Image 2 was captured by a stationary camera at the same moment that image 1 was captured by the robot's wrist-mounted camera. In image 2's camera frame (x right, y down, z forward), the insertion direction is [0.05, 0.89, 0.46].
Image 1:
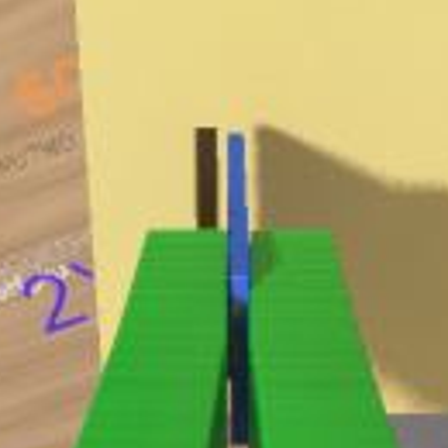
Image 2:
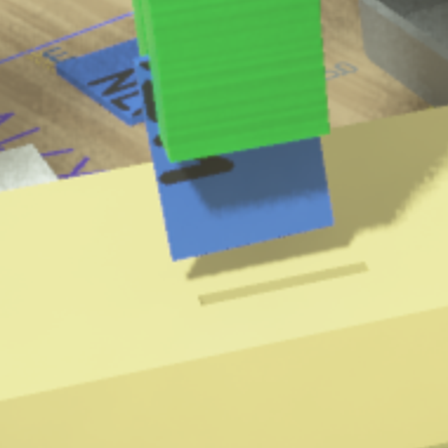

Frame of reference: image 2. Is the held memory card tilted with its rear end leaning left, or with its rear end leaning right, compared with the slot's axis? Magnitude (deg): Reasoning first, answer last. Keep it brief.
Leading end at (252, 241)
10 mm back along its center line: (242, 180)
If it were straight, that would be at (244, 180)
The difference has a component of 2.4 px left
At about 7.0 px/mm, that's 2.4 / 7.0 = 0.3 mm
Its rear end leans asin(0.3 / 10) = 2° that way, so its leading end points right
Final answer: 2 deg left
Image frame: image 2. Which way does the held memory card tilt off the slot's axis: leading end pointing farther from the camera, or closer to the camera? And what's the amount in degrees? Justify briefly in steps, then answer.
Leading end at (252, 241)
10 mm back along its center line: (242, 180)
If it were straight, that would be at (244, 180)
The difference has a component of 0.5 px farther from the camera
At about 3.18 px/mm, that's 0.5 / 3.18 = 0.2 mm
Its rear end leans asin(0.2 / 10) = 1° that way, so its leading end points closer to the camera
Final answer: 1 deg closer
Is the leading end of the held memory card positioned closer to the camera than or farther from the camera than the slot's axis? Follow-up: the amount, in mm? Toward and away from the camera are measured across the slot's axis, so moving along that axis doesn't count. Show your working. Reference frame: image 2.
Image 2: leading end at (252, 241), slot at (284, 283)
Image 1: leading end at (234, 212), slot at (206, 207)
Let g be the gap along the axis, d the offset away from image 2's camera, and s the offset to the right in image 2
s ≈ -3.7 mm
In image 2 it looks 6.7 mm out along the axis: 0.87 g + 0.49 d = 6.7
In image 1 it looks 3.7 mm across the axis (right is positive): 1.0 d - 0.09 s = 3.7
Solving: g = 5.8 mm, d = 3.4 mm
Final answer: 3.4 mm farther
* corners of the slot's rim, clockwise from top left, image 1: (193, 128), (217, 128), (218, 280), (196, 280)
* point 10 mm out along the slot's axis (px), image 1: (205, 250)
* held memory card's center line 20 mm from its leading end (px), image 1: (237, 301)
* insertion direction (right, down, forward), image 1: [-0.02, -0.55, 0.83]
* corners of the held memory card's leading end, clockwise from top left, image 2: (170, 256), (331, 219), (334, 225), (172, 262)
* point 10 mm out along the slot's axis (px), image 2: (276, 223)
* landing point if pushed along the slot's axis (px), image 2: (257, 275)
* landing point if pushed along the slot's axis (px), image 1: (234, 188)
